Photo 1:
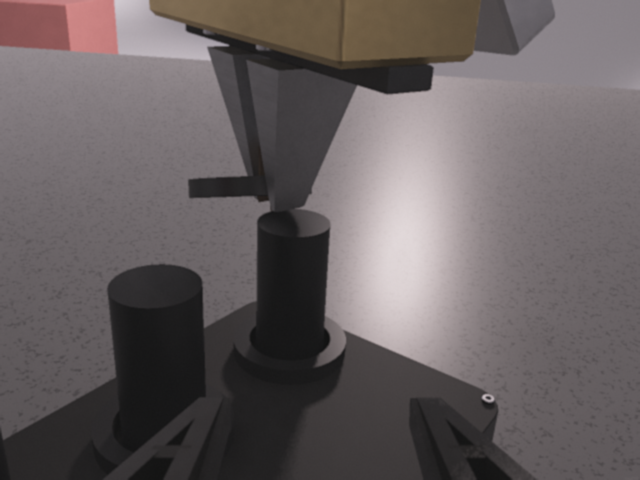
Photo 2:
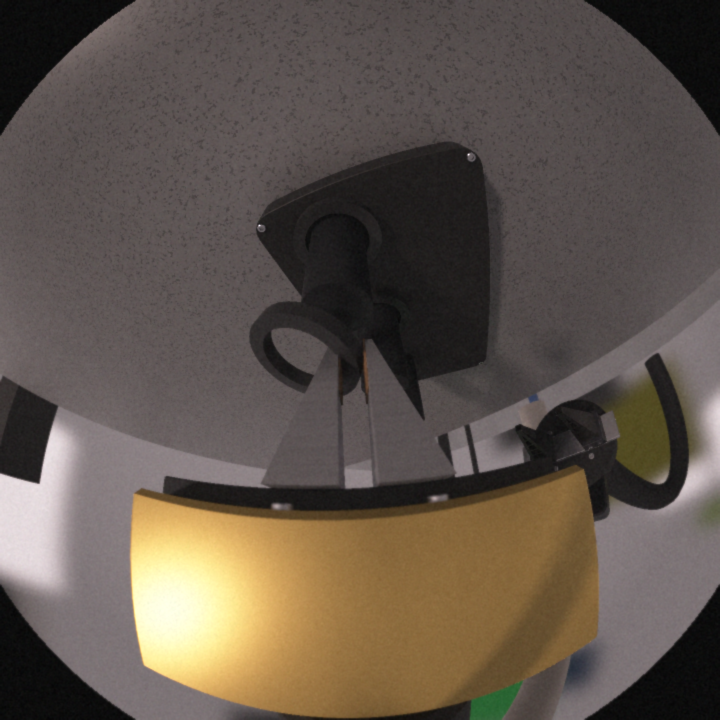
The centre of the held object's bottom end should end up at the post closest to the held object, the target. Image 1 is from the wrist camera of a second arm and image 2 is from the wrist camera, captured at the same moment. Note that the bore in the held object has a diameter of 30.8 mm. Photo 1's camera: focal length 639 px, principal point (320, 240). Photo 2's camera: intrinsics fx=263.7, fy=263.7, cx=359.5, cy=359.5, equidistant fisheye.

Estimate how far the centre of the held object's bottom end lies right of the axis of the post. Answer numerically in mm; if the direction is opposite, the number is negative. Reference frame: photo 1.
-15.1

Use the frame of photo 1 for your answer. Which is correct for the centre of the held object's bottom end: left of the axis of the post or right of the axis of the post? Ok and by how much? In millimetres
15.1 mm left

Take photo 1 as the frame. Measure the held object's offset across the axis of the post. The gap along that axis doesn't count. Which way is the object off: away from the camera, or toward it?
away

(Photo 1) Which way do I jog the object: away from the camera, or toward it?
toward
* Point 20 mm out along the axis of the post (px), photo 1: (295, 167)
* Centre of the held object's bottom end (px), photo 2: (308, 348)
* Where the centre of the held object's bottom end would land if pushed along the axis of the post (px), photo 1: (251, 216)
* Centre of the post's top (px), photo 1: (293, 222)
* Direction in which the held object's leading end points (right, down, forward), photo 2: [0.28, -0.72, 0.63]
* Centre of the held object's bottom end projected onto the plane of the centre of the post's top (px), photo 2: (309, 332)

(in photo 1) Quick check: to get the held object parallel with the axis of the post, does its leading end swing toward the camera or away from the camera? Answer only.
Away
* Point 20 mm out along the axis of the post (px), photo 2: (337, 358)
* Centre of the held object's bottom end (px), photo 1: (251, 196)
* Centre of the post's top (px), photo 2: (336, 310)

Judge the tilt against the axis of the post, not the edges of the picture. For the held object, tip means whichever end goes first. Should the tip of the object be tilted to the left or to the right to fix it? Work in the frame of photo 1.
The tip should be tilted to the left.
